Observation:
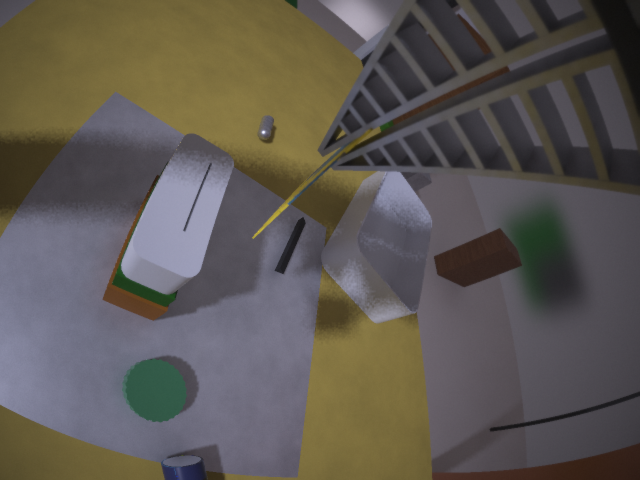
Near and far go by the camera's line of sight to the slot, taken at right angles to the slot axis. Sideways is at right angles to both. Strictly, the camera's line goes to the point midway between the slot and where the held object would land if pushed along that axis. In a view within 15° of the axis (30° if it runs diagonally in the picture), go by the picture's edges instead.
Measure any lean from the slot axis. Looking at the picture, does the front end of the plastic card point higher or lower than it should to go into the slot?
lower

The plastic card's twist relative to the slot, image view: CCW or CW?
CW

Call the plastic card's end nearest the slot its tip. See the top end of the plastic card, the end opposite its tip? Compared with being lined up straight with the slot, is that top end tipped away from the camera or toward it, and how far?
Toward the camera, 3 degrees.

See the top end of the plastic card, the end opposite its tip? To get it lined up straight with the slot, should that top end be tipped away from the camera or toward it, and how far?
Away from the camera, 3 degrees.

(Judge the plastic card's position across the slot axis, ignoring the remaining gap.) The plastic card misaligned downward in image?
Yes

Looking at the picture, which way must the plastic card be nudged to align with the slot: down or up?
Up

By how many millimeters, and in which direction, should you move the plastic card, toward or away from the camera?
11 mm toward the camera

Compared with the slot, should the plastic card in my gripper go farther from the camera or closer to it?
It should go closer to the camera.

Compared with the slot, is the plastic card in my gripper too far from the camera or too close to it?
It's too far from the camera.
